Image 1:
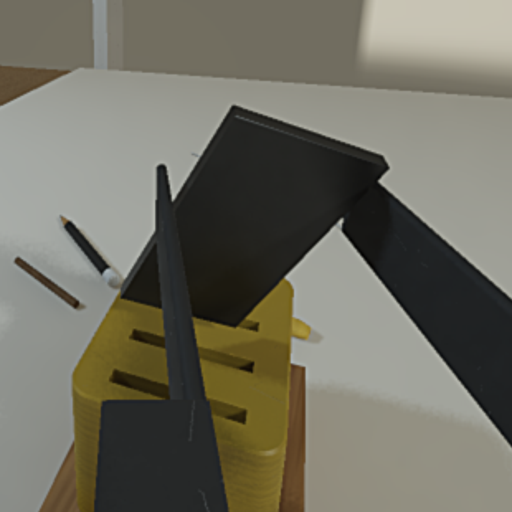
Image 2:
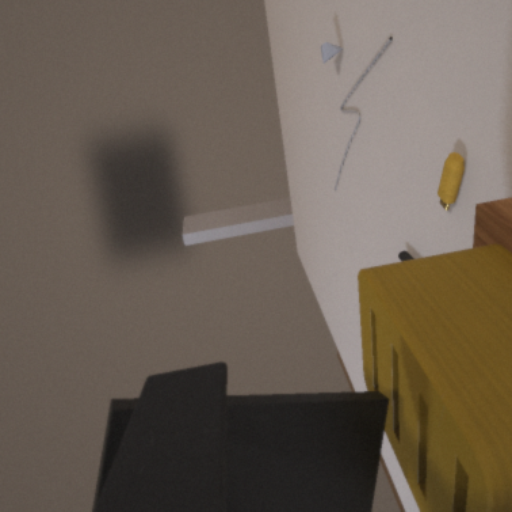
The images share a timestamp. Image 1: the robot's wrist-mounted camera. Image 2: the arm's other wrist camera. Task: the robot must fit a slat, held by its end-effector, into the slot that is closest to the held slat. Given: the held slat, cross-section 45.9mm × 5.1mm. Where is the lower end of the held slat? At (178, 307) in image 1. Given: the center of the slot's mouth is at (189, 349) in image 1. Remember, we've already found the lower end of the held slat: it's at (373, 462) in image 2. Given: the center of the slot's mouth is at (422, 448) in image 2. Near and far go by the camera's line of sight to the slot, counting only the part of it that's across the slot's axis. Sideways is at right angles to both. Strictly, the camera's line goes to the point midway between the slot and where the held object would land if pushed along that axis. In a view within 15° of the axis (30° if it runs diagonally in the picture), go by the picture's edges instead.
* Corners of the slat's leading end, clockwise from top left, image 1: (120, 285), (233, 315), (235, 328), (119, 298)
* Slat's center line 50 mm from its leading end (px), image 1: (241, 226)
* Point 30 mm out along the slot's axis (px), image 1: (192, 280)
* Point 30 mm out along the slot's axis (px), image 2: (333, 465)
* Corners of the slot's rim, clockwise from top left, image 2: (418, 391), (427, 406), (425, 500), (417, 483)
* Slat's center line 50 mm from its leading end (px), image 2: (237, 477)
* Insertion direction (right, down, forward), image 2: [0.98, -0.18, 0.02]
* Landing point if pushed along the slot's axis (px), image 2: (419, 453)
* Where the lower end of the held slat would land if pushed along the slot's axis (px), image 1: (177, 342)
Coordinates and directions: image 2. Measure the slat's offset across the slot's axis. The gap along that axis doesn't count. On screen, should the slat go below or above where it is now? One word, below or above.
above
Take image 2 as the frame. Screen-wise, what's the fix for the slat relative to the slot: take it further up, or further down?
Take it further up on the screen.
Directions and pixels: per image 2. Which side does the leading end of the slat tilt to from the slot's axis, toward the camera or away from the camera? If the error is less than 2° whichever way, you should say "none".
Away
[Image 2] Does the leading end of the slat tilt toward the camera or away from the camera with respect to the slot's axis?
Away
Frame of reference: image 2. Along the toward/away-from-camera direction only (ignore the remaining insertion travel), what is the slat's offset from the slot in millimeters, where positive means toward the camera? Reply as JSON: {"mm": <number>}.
{"mm": -5}
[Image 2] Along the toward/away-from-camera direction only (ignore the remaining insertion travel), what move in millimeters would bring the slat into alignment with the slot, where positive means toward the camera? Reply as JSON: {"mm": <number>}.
{"mm": 5}
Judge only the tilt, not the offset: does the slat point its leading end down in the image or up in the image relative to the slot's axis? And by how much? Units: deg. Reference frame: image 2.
Down, 3°
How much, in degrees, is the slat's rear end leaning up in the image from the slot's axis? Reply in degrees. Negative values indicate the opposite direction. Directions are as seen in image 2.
3
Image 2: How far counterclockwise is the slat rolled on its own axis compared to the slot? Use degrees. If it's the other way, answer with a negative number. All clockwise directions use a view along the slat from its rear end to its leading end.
20
